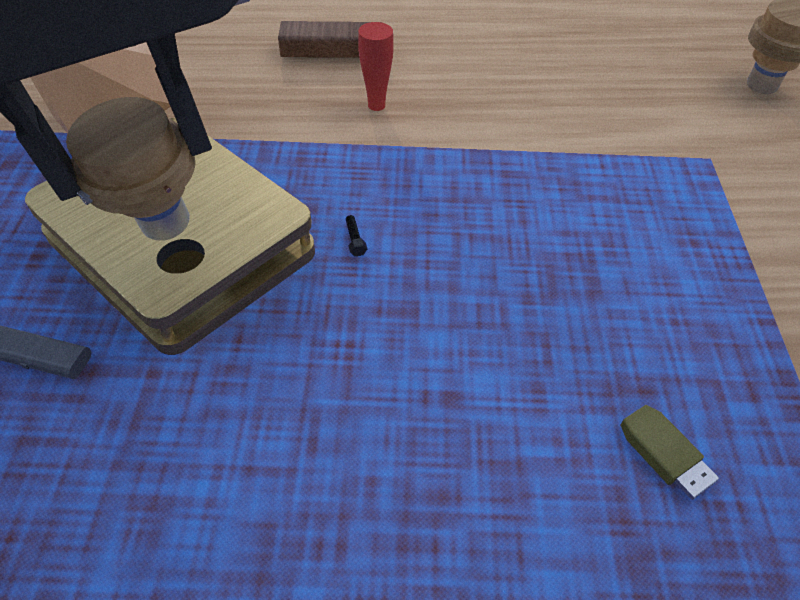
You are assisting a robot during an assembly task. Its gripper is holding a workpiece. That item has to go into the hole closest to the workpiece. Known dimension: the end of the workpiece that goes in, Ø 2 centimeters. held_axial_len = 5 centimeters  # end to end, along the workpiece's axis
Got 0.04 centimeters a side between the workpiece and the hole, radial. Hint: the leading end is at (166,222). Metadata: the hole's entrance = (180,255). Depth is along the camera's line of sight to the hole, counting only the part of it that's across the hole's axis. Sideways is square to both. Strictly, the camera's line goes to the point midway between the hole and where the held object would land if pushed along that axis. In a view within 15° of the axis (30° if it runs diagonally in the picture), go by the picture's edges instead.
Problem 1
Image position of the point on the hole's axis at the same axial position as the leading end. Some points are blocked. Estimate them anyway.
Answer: (167,219)
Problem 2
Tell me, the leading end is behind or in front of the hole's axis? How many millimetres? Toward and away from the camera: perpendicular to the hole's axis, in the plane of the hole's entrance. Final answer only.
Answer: In front, 2 mm
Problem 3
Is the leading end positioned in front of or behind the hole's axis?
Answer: In front
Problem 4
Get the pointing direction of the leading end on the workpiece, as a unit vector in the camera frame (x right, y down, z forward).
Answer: [0.04, 0.56, 0.83]
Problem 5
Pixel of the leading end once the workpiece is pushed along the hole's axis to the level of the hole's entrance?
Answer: (179,259)
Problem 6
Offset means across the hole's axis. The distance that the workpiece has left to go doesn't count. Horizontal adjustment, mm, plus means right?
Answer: 1 mm
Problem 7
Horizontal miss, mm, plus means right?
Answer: -1 mm
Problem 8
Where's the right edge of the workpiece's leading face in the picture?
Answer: (188,214)
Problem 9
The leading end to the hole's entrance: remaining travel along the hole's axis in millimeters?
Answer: 22 mm
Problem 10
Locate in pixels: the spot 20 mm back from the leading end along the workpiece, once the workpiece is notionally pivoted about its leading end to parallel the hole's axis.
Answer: (152,185)
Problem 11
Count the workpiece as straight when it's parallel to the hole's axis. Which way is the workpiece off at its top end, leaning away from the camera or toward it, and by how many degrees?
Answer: Toward the camera, 3°
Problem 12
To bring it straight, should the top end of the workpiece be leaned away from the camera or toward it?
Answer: Lean it 3 degrees away from the camera.
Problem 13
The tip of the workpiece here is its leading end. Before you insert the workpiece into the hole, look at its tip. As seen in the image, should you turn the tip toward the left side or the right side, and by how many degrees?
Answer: The left side, 6 degrees
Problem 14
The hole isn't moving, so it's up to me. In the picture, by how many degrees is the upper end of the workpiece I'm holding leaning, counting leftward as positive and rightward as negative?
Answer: 6°
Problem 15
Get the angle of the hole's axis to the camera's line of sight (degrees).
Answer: 45°
